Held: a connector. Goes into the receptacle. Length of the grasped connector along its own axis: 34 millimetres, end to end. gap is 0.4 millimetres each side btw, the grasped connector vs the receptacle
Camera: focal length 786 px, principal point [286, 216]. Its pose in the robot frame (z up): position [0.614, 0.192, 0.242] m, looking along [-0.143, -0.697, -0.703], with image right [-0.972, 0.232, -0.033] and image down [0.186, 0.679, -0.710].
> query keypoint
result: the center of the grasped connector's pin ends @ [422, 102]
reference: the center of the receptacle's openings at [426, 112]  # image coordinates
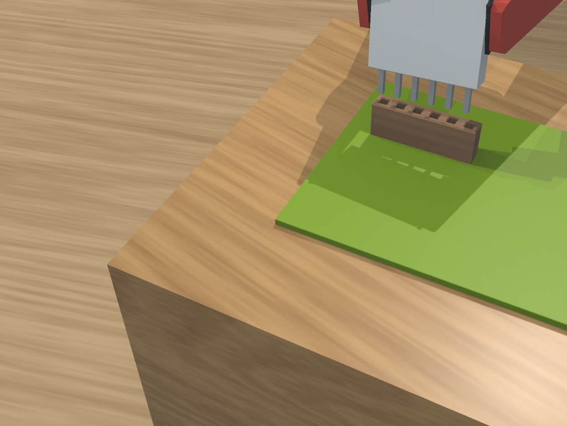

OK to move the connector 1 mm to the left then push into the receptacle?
No. That move goes the wrong way. Swing the connector's back end 12° toward the viewer, pivoting on its bottom. Twist it 2° anticlockwise, as seen from its back end. Shift the connector 1 mm to the right. Then guide it straight in.

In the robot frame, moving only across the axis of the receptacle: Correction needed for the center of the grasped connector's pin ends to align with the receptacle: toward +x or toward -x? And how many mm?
1 mm -x

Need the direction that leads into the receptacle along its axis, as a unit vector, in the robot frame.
[0.00, 0.00, -1.00]

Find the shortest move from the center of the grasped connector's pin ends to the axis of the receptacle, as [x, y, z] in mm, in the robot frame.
[-1.1, 0.9, 0.0]

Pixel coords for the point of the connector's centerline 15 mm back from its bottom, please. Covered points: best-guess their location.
[427, 51]

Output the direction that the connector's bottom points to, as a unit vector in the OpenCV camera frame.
[0.01, 0.84, 0.55]

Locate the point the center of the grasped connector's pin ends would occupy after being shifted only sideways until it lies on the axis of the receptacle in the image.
[427, 103]

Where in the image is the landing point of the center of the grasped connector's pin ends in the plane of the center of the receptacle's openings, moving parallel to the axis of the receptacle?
[421, 111]
